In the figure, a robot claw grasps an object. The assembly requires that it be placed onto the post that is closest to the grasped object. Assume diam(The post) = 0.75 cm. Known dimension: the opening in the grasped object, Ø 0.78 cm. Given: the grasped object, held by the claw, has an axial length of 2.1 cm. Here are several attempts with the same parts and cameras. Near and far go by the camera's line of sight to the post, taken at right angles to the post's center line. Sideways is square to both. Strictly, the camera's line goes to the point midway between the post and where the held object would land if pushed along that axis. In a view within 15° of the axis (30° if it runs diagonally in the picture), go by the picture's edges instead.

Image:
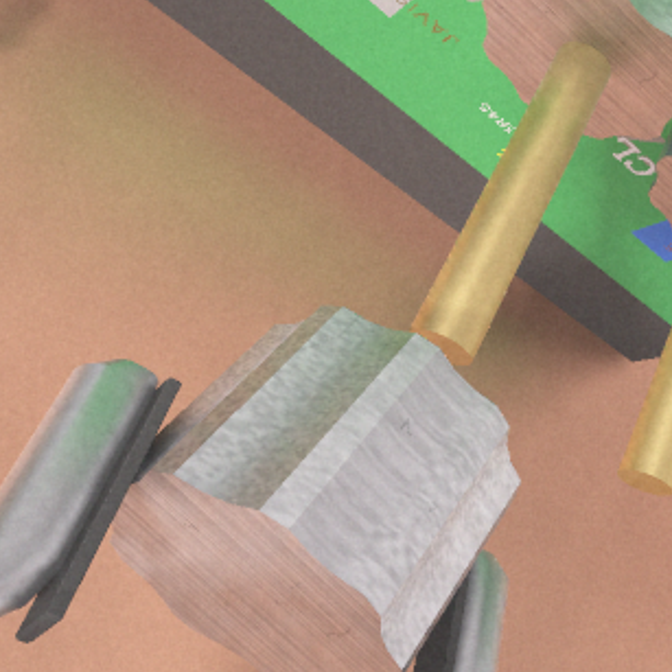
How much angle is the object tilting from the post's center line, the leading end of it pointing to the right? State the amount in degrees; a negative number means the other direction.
10.4
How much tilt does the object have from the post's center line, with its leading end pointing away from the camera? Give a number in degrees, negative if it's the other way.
17.8
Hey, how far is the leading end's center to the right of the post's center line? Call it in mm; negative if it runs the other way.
-1.0

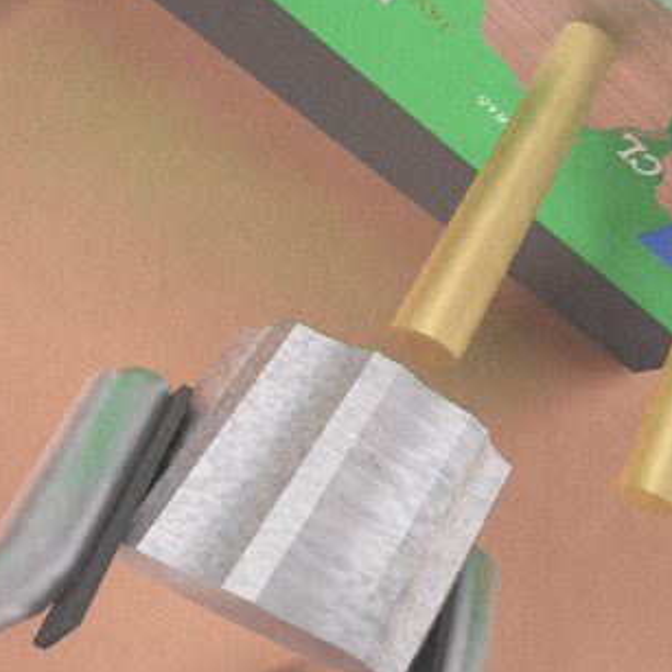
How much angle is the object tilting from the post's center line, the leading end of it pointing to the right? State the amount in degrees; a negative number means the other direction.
2.9
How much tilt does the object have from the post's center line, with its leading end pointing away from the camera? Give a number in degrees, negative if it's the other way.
1.1
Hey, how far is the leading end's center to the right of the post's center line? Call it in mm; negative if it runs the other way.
-1.0
